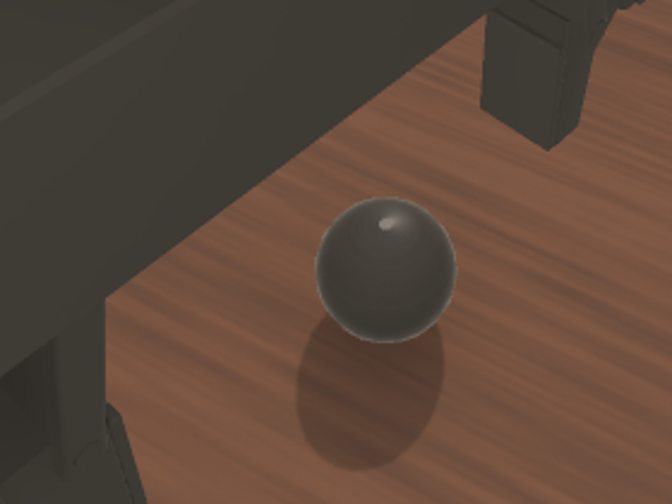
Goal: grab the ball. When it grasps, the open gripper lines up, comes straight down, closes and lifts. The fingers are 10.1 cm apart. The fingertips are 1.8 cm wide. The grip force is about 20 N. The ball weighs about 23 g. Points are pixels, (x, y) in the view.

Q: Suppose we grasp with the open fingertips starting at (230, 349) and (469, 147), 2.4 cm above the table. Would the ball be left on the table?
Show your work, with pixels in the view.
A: Way in: clear.
The fingers overlap it by 1.7 cm from their tips.
Width at the pads: 3.9 cm
Once gripped, the pads press on it about 15° from head-on.
Weight: about 23 g
Center of mass: (385, 269), 1.1 cm horizontally from the middle of where it's gripped
The pads can hold that.
Answer: No.
